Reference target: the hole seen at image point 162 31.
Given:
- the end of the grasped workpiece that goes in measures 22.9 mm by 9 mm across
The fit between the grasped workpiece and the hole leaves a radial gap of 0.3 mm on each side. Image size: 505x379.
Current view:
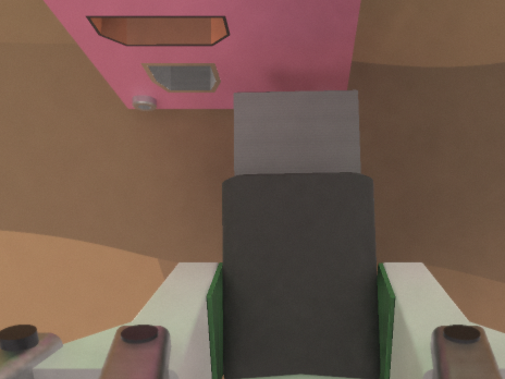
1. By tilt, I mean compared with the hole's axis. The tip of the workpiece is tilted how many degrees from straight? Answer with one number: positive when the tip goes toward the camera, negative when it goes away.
-5°
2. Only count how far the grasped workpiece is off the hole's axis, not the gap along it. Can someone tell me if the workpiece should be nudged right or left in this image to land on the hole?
It should be nudged left.
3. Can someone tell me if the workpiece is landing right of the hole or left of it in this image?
It's landing right of it.
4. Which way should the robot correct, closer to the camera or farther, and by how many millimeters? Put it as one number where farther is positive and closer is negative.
-1.5 mm
